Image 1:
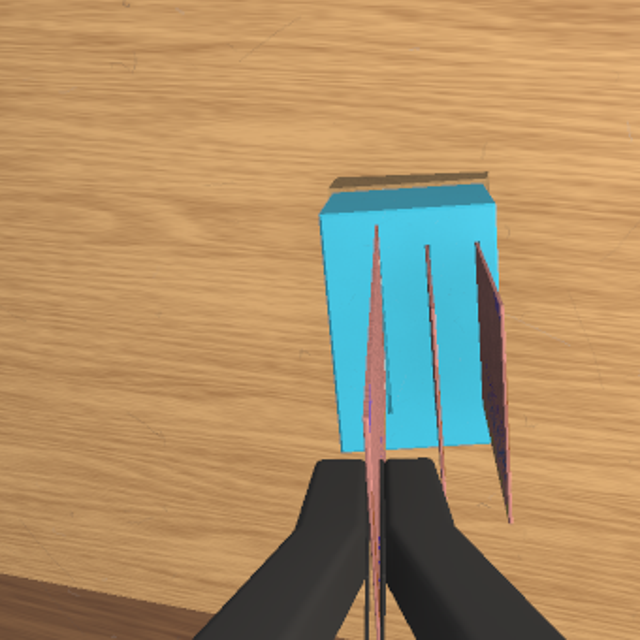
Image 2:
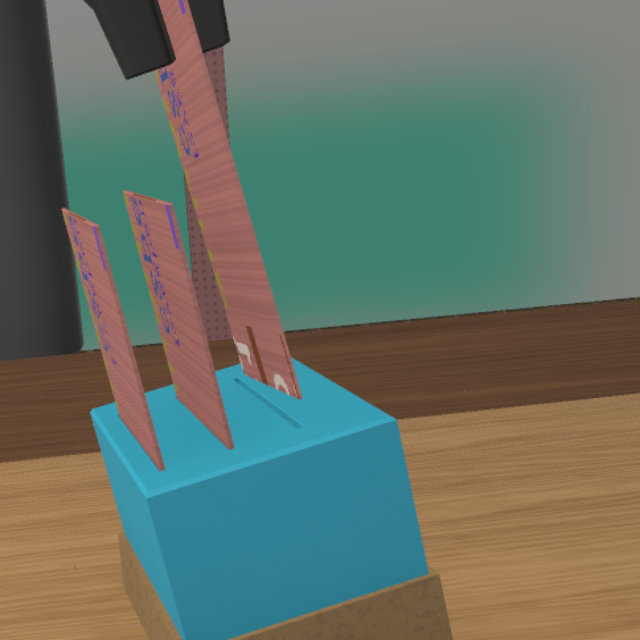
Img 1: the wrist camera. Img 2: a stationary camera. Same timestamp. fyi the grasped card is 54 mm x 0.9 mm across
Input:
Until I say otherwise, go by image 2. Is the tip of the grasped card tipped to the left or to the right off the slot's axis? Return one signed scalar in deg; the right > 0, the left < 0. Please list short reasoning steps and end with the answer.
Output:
Tip at [270, 385]
50 mm back along its center line: [205, 162]
If it were straight, that would be at [216, 159]
The difference has a component of 12.1 px to the left
At about 4.8 px/mm, that's 12.1 / 4.8 = 2.5 mm
Its tail end leans asin(2.5 / 50) = 3° that way, so its tip points to the right
Answer: 3
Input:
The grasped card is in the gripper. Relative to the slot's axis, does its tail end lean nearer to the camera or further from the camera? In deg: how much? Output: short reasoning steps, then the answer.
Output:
If it were straight, the grasped card would be seen about 75° from end-on
It's seen about 81° from end-on
Its tail end leans 81 - 75 = 6° further from the camera, so its tip points nearer to the camera
Answer: 6° further
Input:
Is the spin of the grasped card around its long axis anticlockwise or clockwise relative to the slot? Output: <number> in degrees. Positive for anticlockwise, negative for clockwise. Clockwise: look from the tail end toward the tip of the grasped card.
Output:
-2
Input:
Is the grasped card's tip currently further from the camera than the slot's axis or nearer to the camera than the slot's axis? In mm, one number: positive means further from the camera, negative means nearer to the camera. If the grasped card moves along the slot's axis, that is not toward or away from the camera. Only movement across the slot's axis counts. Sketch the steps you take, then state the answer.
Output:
Image 2: tip at [270, 385], slot at [265, 400]
Image 1: tip at [380, 309], slot at [383, 333]
Let g be the gap along the axis, d the offset away from image 2's camera, and s the offset to the right in image 2
s ≈ 2.0 mm
In image 2 it looks 2.8 mm out along the axis: 0.96 g + 0.27 d = 2.8
In image 1 it looks -6.7 mm out along the axis: 0.4 g + 0.91 d - 0.04 s = -6.7
Solving: g = 5.7 mm, d = -9.8 mm
Answer: -9.8
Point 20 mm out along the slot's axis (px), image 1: [380, 363]
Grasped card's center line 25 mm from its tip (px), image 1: [379, 355]
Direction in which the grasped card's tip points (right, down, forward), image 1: [-0.04, -0.29, 0.96]
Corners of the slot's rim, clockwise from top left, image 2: [233, 379], [238, 377], [302, 425], [296, 427]
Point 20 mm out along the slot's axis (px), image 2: [245, 316]
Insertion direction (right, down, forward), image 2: [0.26, 0.92, 0.30]
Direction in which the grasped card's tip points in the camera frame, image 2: [0.30, 0.93, 0.20]
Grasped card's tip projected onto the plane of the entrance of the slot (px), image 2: [276, 409]
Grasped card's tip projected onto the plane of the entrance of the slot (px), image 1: [381, 302]
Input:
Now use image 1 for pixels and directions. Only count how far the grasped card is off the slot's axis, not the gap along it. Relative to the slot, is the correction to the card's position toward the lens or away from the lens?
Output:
Away from the lens
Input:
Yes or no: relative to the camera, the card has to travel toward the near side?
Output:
No
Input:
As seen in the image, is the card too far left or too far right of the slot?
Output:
Too far left
